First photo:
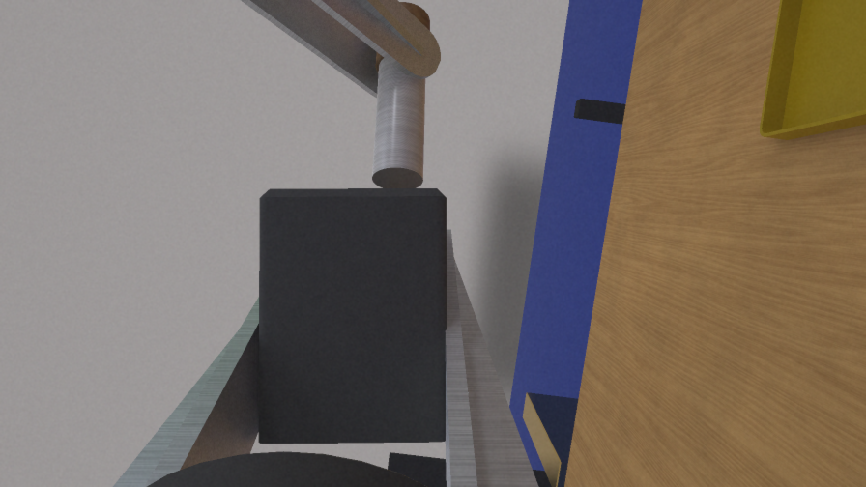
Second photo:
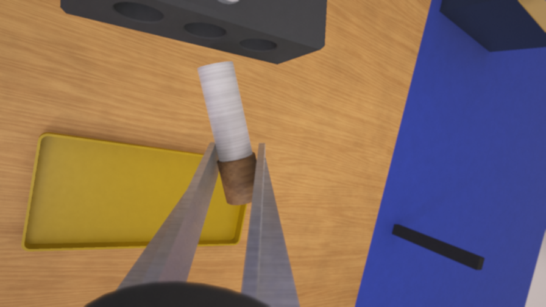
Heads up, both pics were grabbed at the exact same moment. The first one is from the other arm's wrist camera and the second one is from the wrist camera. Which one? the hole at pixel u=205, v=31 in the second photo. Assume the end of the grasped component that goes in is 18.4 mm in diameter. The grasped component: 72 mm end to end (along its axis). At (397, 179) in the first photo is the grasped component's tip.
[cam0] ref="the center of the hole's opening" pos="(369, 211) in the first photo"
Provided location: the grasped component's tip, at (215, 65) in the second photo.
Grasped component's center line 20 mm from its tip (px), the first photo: (399, 131)
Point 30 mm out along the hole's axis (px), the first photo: (369, 123)
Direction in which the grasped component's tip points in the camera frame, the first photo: [-0.01, 0.94, -0.34]
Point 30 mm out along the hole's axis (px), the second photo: (202, 95)
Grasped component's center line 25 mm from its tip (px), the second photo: (226, 113)
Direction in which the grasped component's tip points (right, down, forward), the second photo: [-0.20, -0.96, -0.20]
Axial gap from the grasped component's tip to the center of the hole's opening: 12 mm
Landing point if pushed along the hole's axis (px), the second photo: (216, 41)
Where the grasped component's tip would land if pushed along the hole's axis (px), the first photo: (397, 213)
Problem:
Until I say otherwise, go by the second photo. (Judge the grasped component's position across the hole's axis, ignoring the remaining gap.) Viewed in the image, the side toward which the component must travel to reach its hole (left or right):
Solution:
Left
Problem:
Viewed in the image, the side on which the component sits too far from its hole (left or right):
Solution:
Right
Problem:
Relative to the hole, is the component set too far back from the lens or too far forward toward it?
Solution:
Too far back from the lens, 12 mm.
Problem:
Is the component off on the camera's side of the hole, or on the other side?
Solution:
the other side
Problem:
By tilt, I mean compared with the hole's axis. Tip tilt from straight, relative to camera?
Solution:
9° toward the camera.
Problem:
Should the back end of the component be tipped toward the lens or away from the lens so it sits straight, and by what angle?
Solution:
Toward the lens, 9°
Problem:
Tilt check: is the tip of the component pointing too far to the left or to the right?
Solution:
left
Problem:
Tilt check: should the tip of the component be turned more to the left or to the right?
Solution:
right
